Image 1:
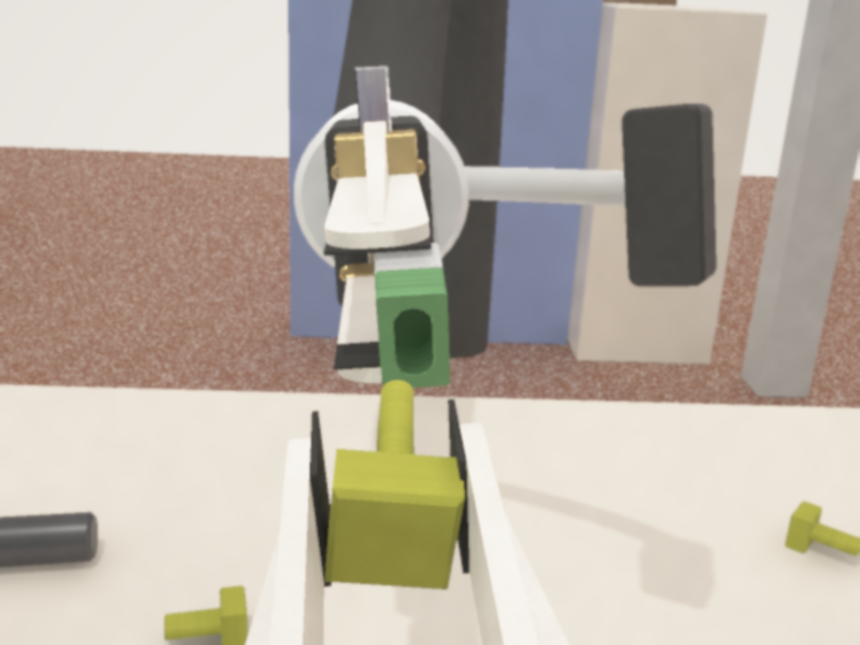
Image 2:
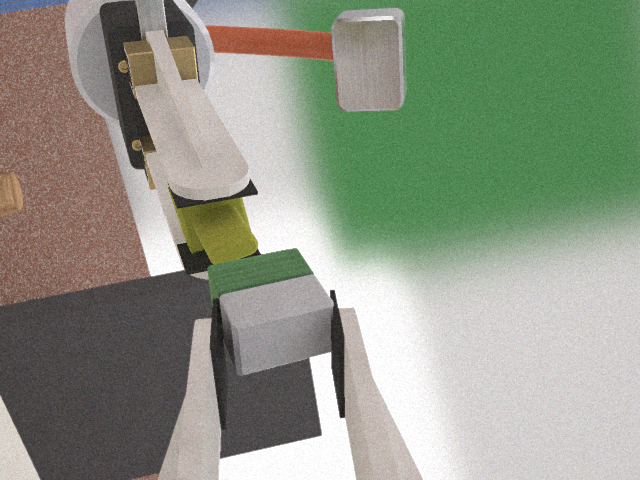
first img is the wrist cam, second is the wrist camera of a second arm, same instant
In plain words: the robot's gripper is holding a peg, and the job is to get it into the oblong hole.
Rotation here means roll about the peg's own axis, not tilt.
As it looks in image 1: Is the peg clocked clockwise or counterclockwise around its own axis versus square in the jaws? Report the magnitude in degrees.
Clockwise, 9°

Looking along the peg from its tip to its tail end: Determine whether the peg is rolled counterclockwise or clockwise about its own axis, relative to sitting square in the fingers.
Counterclockwise

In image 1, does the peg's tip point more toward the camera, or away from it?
Away

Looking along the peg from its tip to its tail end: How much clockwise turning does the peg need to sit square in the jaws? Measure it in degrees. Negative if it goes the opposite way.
9

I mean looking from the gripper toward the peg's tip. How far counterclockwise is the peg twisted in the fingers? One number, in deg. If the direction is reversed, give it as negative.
-9
